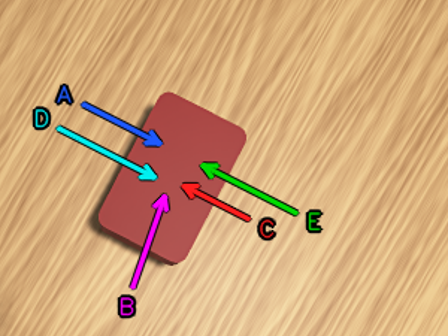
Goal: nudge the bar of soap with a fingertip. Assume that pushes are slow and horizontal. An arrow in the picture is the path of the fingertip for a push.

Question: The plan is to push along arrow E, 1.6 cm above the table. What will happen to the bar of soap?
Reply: It slides, and turns counterclockwise by about 15° (seen from above).
